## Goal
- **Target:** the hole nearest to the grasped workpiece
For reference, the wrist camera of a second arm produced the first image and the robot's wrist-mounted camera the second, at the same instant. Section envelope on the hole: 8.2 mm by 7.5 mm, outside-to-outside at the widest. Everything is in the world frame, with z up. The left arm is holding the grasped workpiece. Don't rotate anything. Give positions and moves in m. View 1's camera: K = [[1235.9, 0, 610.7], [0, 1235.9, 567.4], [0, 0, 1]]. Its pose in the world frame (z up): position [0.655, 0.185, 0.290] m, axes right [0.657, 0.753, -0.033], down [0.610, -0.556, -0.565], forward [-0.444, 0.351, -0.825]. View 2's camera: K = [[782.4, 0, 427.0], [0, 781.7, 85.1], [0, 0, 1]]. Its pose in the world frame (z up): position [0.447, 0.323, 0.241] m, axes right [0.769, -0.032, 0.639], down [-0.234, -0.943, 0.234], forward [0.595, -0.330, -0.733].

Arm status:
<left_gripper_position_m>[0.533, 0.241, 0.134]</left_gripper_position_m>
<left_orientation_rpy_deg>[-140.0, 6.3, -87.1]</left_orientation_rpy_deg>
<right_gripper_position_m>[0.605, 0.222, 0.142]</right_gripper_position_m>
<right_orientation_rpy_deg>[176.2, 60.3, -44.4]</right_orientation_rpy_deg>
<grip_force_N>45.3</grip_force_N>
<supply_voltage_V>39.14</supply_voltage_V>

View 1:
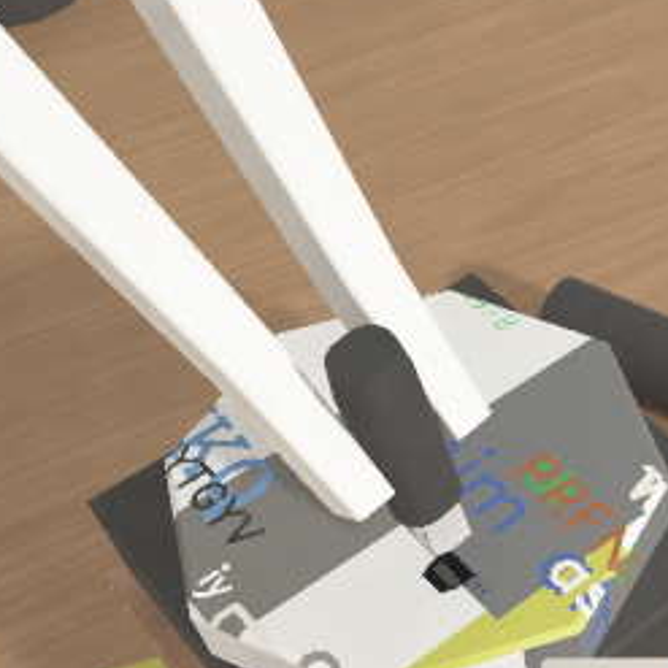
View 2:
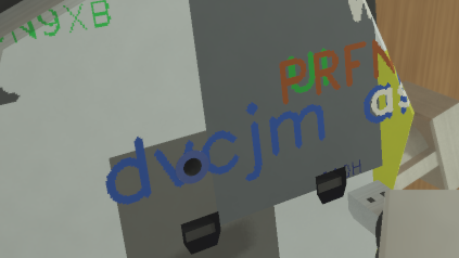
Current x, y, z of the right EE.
[0.605, 0.222, 0.142]

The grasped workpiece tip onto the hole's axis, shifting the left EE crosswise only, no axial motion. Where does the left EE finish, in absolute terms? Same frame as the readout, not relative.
[0.533, 0.240, 0.134]
